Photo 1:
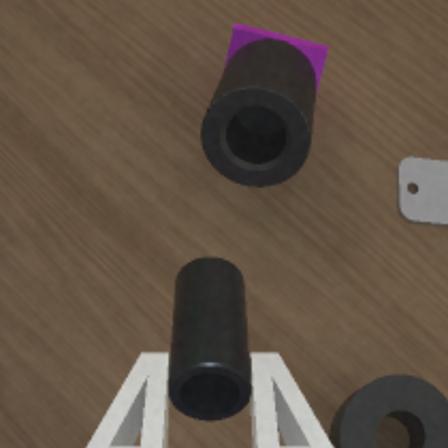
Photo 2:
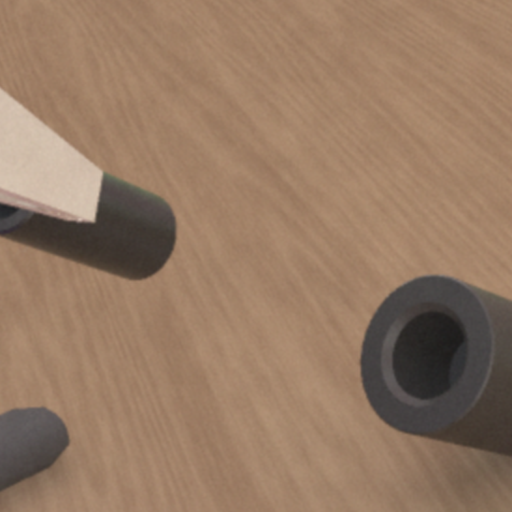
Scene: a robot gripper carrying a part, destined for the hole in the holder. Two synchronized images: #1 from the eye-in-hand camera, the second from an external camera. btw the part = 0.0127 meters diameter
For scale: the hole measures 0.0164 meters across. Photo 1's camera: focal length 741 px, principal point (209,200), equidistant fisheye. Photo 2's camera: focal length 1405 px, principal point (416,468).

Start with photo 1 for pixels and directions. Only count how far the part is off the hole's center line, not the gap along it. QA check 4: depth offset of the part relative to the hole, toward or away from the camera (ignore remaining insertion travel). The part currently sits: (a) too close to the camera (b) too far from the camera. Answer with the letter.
a
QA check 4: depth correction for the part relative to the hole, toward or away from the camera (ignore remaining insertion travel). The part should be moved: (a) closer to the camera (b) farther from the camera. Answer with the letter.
b
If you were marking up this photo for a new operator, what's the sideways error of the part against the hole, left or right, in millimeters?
Left, 1.2 mm
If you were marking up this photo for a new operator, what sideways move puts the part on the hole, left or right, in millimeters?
Right, 1.2 mm
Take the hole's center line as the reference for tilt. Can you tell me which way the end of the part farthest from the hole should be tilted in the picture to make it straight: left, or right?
Left
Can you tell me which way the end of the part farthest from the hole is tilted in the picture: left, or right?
Right
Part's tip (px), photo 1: (209,285)
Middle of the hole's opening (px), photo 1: (255,139)
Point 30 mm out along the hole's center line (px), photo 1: (240,193)
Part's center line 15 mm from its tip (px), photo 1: (209,339)
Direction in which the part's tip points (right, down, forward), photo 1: [0.00, -0.50, 0.87]
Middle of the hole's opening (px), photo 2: (423,354)
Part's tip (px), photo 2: (139,236)
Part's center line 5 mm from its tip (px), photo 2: (117,227)
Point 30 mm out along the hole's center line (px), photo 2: (321,322)
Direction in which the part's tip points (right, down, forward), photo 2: [0.43, 0.08, 0.90]
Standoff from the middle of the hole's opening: 71.8 mm
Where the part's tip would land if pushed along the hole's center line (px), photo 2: (426,330)
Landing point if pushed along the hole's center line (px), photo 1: (254,124)
